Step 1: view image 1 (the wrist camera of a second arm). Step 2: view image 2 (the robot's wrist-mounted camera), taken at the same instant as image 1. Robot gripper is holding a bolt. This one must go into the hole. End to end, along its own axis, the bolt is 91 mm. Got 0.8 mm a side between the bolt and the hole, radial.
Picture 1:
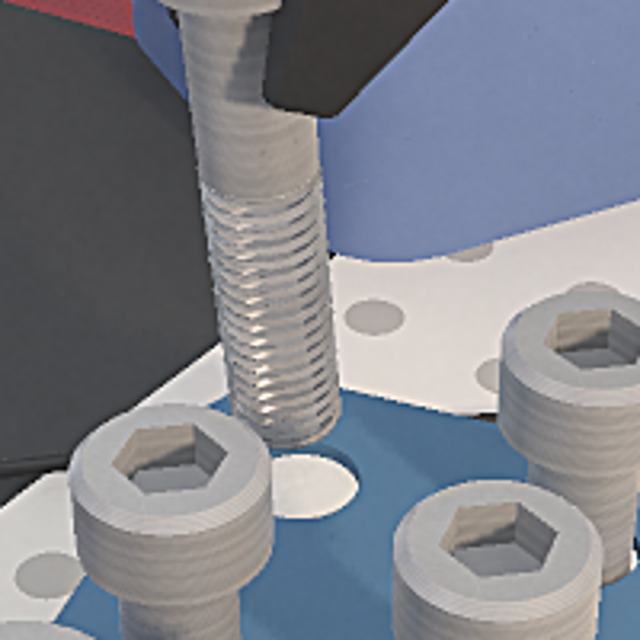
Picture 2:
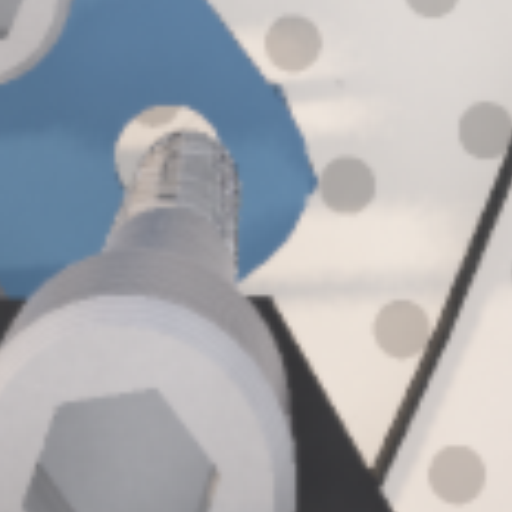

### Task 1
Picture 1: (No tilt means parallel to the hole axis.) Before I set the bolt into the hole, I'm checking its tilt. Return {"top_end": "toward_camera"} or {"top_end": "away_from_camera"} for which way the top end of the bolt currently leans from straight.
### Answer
{"top_end": "toward_camera"}
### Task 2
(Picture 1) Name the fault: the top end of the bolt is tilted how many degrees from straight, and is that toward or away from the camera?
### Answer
7 degrees toward the camera
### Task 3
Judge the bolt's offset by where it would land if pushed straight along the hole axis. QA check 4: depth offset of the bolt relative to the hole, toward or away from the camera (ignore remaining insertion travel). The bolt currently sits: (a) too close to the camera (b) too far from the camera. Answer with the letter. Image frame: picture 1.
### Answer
b
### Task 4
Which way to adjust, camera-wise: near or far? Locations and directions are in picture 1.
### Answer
Near.
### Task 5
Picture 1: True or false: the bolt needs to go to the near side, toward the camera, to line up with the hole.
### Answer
True
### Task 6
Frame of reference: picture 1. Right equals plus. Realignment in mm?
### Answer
1.7 mm
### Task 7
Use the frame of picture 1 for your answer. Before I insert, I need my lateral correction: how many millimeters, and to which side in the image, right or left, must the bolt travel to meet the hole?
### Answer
1.7 mm, right
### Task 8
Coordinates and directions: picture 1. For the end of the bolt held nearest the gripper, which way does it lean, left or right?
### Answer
left
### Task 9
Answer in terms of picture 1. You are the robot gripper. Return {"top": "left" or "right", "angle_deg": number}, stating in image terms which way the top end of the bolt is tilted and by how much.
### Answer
{"top": "left", "angle_deg": 4}
